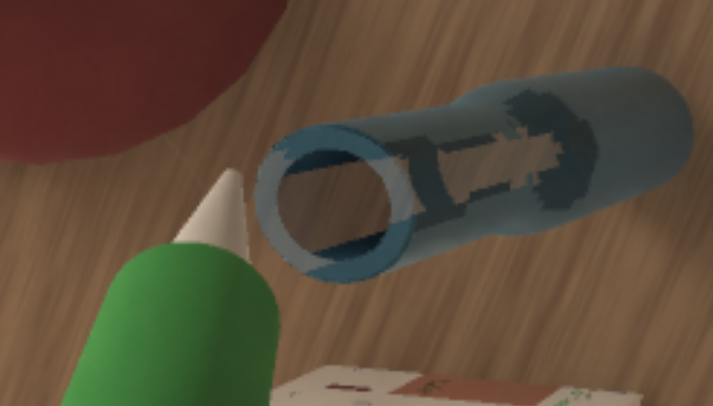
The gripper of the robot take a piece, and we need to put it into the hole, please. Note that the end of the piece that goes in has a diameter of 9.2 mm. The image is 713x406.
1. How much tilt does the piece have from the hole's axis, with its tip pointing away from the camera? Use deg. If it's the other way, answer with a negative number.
15

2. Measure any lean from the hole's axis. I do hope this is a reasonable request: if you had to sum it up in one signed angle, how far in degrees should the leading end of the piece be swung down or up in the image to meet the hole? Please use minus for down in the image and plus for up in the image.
-12°

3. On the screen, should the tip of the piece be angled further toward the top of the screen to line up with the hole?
No

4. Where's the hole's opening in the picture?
(334, 205)

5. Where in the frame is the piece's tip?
(232, 177)

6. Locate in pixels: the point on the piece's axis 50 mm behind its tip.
(196, 309)

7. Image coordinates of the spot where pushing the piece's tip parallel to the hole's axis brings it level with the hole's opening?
(323, 159)

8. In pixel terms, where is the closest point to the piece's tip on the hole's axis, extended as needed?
(244, 228)

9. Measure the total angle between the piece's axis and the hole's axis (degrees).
19 degrees
